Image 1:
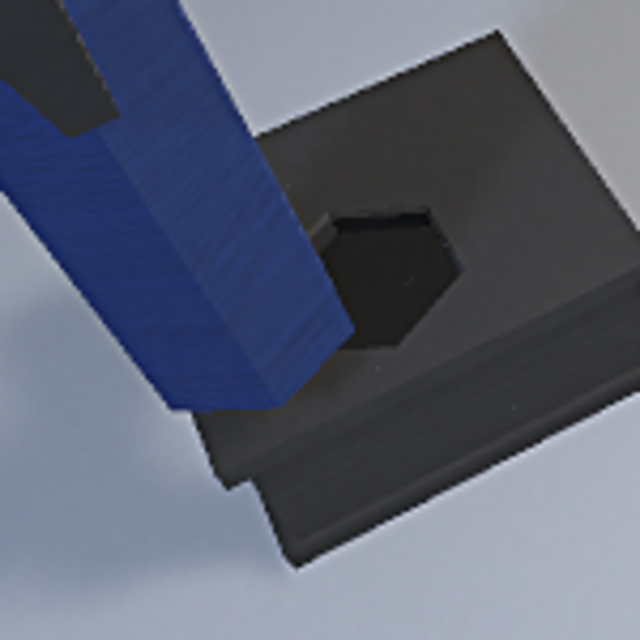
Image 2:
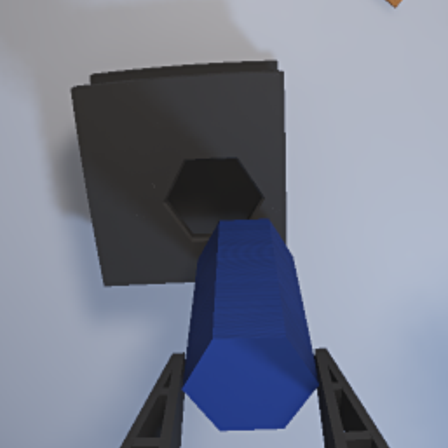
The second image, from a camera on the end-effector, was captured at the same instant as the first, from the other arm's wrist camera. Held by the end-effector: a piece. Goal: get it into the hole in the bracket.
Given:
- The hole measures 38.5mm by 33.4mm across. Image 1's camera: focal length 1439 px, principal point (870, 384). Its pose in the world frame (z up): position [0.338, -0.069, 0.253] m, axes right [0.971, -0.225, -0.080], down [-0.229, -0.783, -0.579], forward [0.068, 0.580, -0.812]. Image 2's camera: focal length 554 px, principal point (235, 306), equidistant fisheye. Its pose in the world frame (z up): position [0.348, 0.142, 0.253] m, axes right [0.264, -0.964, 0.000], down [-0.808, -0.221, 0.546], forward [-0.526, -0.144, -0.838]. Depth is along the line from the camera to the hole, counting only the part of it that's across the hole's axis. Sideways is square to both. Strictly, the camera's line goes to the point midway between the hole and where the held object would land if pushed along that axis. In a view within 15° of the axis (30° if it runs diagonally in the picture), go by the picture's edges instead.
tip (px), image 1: (249, 334)
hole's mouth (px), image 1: (360, 277)
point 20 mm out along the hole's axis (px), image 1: (319, 206)
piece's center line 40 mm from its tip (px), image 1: (147, 175)
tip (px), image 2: (245, 258)
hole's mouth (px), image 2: (213, 200)
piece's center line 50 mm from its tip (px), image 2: (248, 327)
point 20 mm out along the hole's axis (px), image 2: (211, 221)
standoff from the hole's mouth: 10.2 mm
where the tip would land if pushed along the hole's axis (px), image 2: (245, 246)
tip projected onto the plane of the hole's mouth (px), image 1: (273, 368)

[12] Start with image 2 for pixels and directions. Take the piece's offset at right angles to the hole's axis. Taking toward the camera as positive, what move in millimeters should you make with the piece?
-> 20.1 mm

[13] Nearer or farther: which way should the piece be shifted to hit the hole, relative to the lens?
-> Nearer

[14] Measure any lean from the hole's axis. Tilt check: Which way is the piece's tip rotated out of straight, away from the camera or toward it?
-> The tip is rotated 1.7° away from the camera.

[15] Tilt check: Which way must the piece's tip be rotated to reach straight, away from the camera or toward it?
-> The tip must be rotated 1.7° toward the camera.
